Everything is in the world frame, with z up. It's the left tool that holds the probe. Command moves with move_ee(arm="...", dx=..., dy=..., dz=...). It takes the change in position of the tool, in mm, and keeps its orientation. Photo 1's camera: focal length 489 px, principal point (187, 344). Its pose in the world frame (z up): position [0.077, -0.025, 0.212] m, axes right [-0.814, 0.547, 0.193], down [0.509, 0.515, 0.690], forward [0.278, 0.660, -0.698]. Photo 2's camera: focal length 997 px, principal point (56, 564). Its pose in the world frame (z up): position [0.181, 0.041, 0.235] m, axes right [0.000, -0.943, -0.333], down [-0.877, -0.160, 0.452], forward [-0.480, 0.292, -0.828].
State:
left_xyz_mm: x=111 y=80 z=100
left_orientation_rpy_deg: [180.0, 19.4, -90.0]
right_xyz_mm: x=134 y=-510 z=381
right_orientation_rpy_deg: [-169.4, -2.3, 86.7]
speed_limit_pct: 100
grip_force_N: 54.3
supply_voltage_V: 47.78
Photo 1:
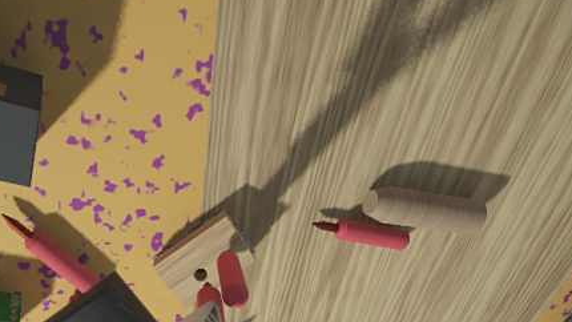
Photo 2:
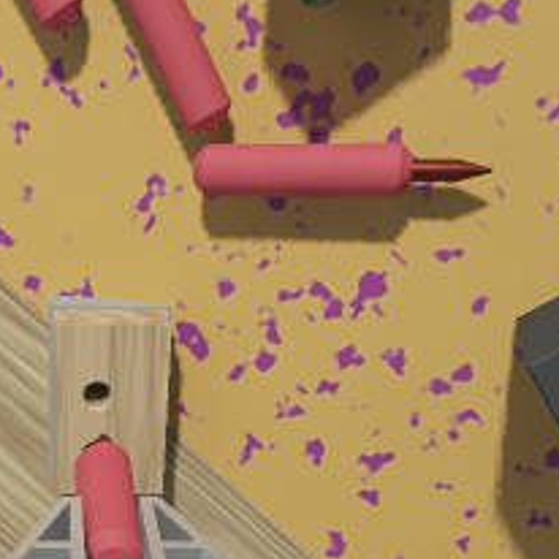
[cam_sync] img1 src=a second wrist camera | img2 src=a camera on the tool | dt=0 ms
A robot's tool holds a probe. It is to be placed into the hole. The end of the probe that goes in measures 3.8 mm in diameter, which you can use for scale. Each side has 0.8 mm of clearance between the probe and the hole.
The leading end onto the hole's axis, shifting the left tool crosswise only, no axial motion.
move_ee(arm="left", dx=3, dy=1, dz=0)

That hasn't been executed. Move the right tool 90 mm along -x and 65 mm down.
move_ee(arm="right", dx=-90, dy=0, dz=-65)
